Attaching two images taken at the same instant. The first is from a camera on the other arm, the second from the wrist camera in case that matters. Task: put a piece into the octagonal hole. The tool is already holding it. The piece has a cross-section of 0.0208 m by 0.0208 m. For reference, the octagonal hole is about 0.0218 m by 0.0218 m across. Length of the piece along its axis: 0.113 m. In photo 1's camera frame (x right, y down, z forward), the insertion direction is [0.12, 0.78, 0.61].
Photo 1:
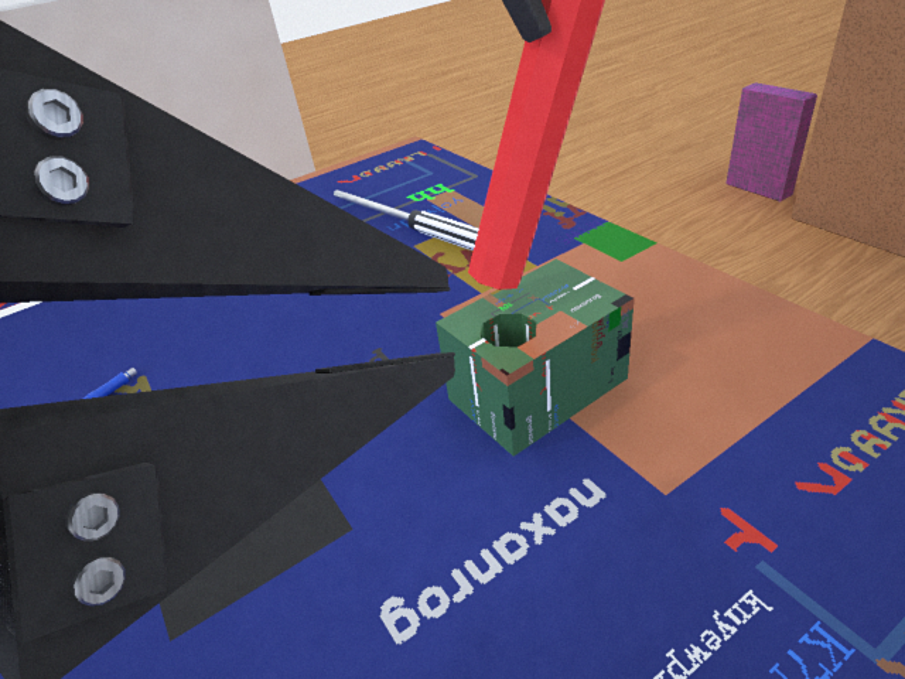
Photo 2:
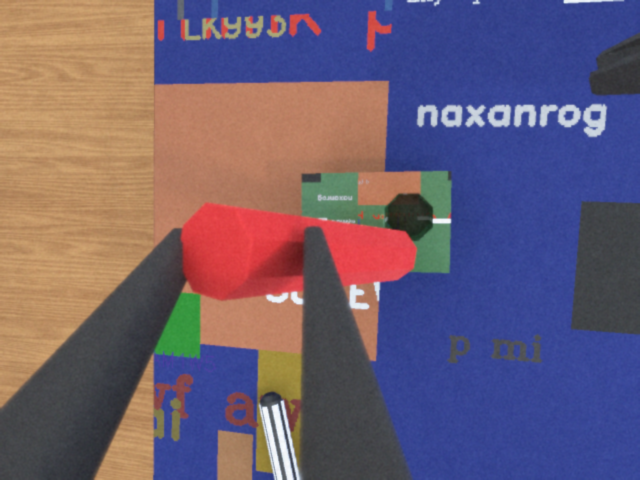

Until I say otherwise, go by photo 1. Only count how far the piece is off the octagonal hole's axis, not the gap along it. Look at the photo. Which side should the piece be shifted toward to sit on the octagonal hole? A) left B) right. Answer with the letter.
B
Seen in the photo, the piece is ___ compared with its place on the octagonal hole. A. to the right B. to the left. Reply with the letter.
B
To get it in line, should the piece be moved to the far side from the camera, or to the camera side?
To the camera side, 16 mm.
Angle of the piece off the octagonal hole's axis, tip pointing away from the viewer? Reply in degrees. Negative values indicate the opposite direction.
-7
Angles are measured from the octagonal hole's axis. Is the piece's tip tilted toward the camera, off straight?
Yes.
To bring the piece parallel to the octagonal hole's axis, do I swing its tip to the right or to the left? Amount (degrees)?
Right, 19°
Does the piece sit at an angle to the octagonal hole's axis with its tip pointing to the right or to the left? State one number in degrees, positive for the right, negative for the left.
-19
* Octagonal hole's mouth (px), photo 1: (508, 329)
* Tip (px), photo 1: (494, 277)
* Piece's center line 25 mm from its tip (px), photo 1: (510, 219)
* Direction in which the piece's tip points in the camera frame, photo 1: [-0.21, 0.83, 0.52]
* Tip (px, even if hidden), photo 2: (392, 254)
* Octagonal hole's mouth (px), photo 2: (408, 217)
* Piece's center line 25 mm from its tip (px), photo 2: (369, 253)
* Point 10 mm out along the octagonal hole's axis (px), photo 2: (408, 218)
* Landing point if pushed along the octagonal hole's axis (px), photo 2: (393, 250)
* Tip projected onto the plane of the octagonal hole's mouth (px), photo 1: (497, 306)
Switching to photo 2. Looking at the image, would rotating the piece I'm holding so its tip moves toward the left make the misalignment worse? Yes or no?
No
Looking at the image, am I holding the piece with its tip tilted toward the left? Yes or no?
No
